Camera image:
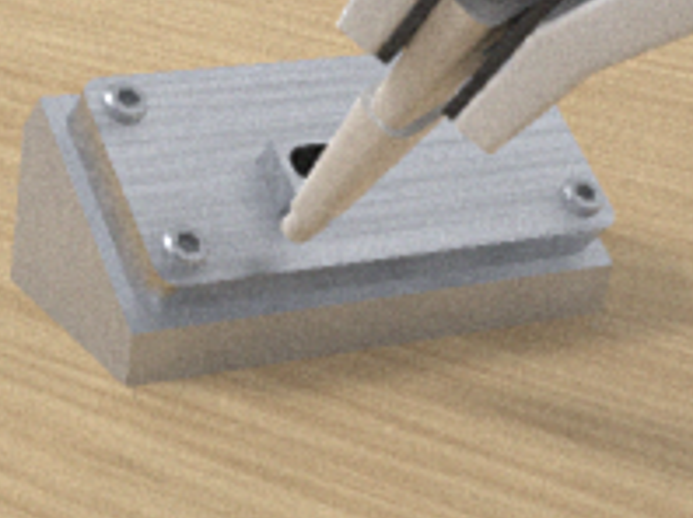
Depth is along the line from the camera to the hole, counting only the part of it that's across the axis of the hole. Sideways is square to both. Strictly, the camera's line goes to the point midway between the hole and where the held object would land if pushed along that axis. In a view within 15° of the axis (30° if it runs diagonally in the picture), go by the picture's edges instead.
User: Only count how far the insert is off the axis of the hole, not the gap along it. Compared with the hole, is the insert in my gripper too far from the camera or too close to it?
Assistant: It's too close to the camera.
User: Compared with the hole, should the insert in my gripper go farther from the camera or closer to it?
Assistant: It should go farther from the camera.
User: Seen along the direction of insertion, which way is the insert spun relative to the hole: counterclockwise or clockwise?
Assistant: It's spun counterclockwise.
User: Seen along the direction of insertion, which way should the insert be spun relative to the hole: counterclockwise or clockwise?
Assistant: It should be spun clockwise.
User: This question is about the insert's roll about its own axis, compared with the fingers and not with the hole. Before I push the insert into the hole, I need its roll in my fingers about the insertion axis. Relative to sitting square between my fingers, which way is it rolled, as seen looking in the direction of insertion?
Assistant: Clockwise
